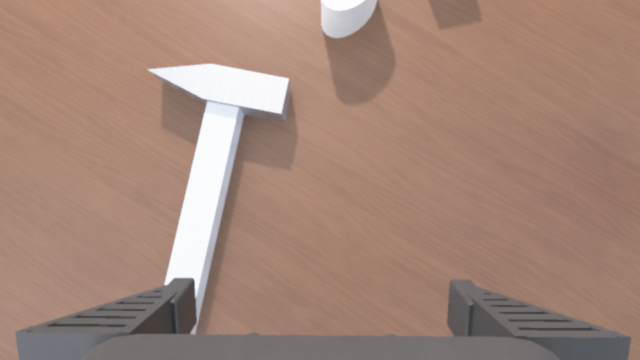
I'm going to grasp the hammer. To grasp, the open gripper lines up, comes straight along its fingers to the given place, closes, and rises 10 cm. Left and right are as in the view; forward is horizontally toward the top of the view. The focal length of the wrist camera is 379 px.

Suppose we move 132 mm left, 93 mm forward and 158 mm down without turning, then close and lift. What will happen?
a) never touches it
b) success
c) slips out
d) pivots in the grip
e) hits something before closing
e

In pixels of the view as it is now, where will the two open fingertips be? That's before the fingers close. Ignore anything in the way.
[104, 142] and [221, 143]

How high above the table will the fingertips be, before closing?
10 mm

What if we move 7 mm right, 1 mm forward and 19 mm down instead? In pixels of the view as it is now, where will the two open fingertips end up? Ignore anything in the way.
[226, 288] and [448, 289]
